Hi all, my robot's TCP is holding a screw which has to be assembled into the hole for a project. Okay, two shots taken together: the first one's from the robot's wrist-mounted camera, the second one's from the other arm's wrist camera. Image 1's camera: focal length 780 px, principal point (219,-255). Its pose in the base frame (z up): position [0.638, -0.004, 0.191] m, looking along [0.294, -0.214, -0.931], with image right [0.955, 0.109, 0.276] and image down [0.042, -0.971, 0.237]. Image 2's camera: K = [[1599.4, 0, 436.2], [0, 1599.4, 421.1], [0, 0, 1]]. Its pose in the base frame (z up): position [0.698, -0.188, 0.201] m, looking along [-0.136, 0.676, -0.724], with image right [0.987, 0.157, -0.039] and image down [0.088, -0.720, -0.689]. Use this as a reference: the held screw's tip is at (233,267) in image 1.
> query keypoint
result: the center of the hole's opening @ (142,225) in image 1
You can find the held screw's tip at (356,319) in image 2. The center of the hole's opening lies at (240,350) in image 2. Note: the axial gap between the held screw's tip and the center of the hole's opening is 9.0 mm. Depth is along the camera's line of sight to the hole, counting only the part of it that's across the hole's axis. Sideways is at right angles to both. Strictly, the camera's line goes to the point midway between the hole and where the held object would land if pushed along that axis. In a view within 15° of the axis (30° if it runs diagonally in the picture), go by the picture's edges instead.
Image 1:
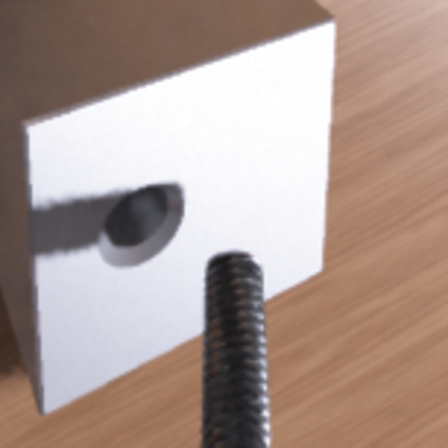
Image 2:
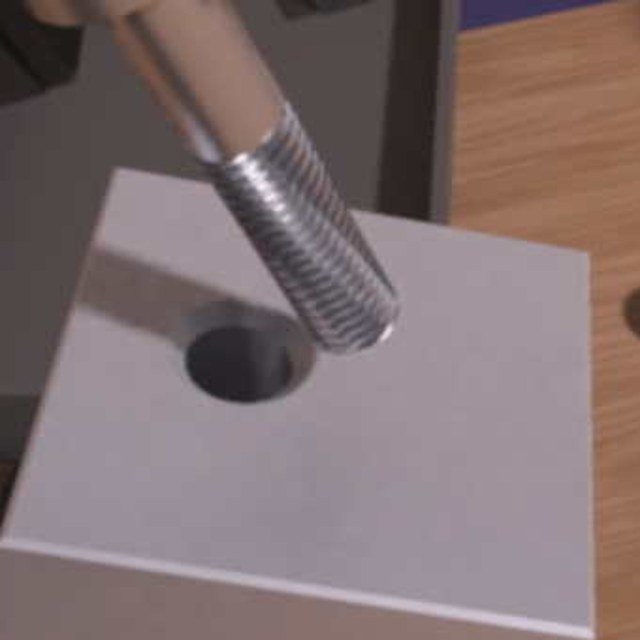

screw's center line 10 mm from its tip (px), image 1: (234,350)
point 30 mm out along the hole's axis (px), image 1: (257,439)
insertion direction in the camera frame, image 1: [-0.48, -0.22, 0.85]
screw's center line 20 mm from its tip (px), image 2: (258,159)
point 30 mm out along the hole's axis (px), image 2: (279,66)
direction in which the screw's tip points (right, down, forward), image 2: [0.32, 0.53, 0.78]
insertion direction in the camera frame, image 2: [-0.18, 0.67, 0.72]
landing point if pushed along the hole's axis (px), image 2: (341,393)
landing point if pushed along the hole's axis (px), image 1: (202,217)
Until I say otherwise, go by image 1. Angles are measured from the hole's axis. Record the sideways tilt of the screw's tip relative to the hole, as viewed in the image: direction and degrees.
Right, 30°
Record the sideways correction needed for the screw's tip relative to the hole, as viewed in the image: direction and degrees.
Left, 30°
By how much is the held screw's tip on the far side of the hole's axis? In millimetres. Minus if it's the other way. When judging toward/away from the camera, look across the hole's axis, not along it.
6
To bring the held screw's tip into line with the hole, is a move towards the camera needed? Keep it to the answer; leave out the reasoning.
yes
